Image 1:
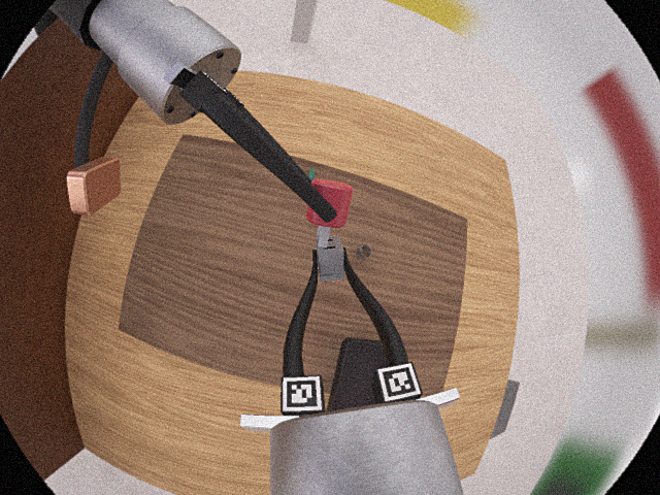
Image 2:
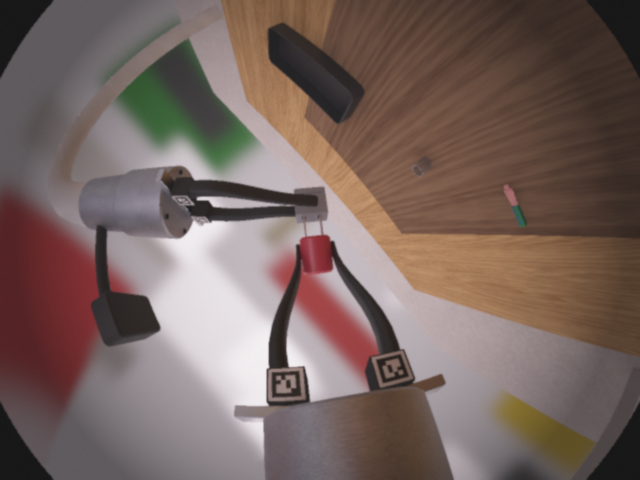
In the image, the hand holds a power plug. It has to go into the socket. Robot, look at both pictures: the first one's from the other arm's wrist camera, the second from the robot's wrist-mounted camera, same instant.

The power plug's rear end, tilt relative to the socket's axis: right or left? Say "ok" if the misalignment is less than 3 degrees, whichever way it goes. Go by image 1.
Right
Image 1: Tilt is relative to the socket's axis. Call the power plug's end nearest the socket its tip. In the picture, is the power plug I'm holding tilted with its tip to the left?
Yes
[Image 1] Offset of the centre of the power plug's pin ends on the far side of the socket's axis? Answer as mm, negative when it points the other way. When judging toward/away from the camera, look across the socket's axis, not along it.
-0.6
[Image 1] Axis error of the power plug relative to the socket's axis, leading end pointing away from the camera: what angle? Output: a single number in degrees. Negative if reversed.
-2
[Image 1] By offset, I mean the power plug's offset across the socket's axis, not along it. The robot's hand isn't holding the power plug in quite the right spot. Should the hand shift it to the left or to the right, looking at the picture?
It should shift it to the right.
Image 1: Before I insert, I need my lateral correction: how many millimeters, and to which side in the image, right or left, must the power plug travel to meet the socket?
5.4 mm, right
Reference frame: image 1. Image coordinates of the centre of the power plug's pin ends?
(321, 243)
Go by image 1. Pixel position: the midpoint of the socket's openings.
(328, 243)
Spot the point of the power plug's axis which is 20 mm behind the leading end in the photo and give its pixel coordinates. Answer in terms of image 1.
(326, 217)
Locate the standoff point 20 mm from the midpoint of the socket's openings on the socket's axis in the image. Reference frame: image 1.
(327, 217)
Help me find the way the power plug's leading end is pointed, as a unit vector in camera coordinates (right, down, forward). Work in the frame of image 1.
[-0.19, 0.90, 0.39]
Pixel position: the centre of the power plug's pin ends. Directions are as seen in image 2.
(312, 216)
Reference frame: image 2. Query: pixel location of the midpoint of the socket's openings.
(312, 217)
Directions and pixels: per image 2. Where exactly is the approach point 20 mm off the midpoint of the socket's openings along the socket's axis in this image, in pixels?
(314, 241)
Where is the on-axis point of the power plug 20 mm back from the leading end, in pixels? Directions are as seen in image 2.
(314, 241)
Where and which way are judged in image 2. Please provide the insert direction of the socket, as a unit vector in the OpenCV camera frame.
[-0.12, -0.95, 0.30]
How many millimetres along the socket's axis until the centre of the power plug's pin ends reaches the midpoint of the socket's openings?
0.9 mm
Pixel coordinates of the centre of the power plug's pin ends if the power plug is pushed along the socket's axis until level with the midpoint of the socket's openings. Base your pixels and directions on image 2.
(311, 215)
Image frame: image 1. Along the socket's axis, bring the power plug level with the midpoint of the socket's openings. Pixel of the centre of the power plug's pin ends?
(321, 244)
